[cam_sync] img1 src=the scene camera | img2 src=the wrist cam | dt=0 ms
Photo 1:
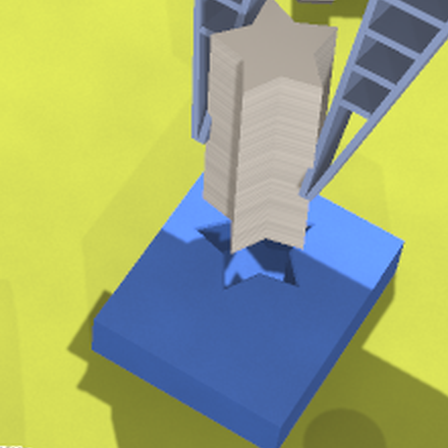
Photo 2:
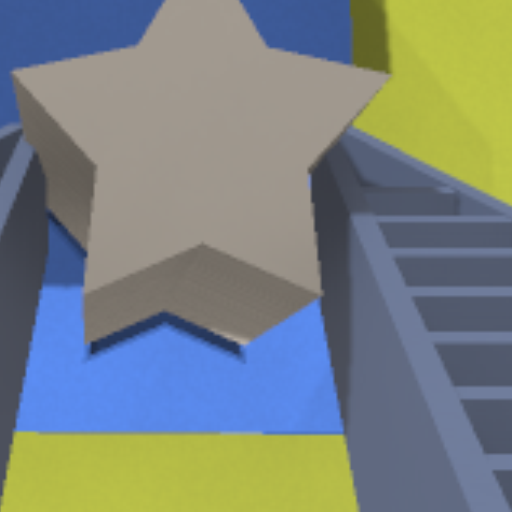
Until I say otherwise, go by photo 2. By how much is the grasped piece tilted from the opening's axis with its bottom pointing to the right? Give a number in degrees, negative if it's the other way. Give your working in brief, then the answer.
Bottom at (164,236)
50 mm back along its center line: (191,163)
If it were straight, that would be at (159,161)
The difference has a component of 32.0 px to the right
At about 12.59 px/mm, that's 32.0 / 12.59 = 2.5 mm
Its top leans asin(2.5 / 50) = 3° that way, so its bottom points to the left
=> -3
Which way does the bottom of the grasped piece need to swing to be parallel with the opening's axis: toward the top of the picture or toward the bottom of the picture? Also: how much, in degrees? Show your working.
Bottom at (164,236)
50 mm back along its center line: (191,163)
If it were straight, that would be at (159,161)
The difference has a component of 1.9 px toward the bottom of the picture
At about 12.35 px/mm, that's 1.9 / 12.35 = 0.2 mm
Its top leans asin(0.2 / 50) = 0° that way
=> 0 deg
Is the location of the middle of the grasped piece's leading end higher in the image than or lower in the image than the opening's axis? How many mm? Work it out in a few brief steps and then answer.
Bottom at (164,236), opening at (165,252)
Gap along the axis ≈ 15.2 mm
Pushed straight in, it lands at (165,252)
Its miss has a component of 0.2 px toward the top of the picture
Scale that way ≈ 8.53 px/mm
Offset = 0.2 / 8.53 = 0.0 mm
=> 0.0 mm
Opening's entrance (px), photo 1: (256,243)
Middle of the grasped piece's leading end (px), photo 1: (262,210)
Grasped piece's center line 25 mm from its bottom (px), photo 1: (267,149)
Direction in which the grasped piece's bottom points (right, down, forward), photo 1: [0.01, 0.57, 0.82]
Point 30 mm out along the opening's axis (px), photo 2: (163,218)
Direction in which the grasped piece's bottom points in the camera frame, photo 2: [-0.05, 0.13, 0.99]
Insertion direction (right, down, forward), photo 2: [0.00, 0.13, 0.99]
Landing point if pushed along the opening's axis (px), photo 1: (256,243)
